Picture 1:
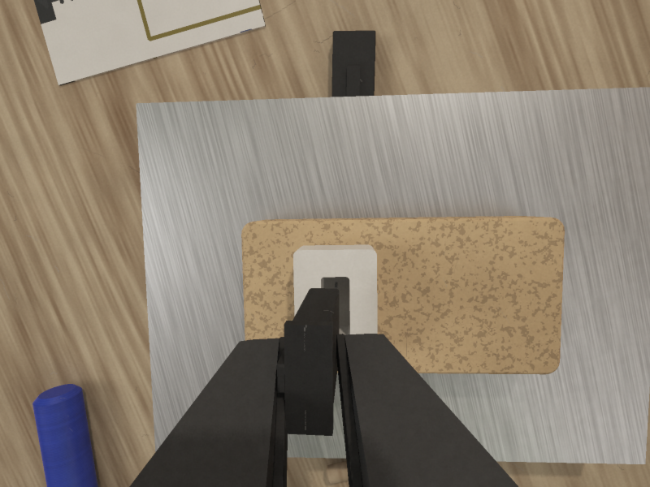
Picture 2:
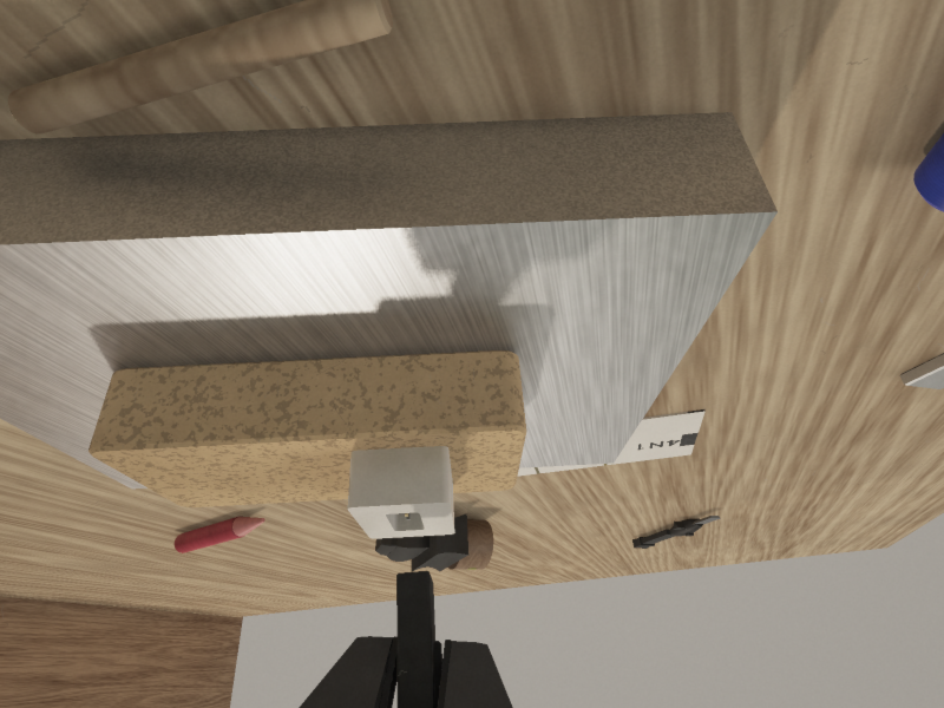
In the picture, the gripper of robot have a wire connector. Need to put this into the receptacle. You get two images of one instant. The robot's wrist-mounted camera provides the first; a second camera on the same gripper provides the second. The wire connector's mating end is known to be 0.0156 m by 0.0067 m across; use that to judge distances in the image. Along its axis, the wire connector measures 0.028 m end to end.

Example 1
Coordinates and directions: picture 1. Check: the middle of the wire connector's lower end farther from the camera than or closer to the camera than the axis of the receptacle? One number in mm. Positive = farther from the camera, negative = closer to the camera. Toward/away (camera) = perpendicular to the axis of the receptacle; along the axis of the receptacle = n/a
0.3
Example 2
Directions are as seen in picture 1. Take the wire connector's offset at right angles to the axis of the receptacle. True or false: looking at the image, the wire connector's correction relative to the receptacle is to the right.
True
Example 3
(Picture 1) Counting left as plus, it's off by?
2.2 mm
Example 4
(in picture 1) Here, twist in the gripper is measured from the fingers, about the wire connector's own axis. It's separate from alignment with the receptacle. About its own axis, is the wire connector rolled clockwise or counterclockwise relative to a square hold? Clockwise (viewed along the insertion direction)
clockwise
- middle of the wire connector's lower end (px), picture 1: (324, 322)
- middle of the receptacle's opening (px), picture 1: (335, 308)
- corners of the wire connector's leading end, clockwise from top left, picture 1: (308, 287), (339, 288), (339, 356), (309, 356)
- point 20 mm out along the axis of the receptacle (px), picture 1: (332, 335)
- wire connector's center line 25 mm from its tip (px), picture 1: (310, 373)
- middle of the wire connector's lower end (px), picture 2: (416, 577)
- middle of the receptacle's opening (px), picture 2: (406, 522)
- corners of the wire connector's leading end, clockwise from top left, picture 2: (396, 572), (429, 570), (433, 582), (404, 584)
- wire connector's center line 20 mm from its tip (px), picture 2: (418, 687)
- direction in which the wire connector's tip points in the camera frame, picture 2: [-0.08, -0.85, 0.52]
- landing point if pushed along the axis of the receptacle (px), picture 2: (416, 521)
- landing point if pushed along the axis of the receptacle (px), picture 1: (326, 308)
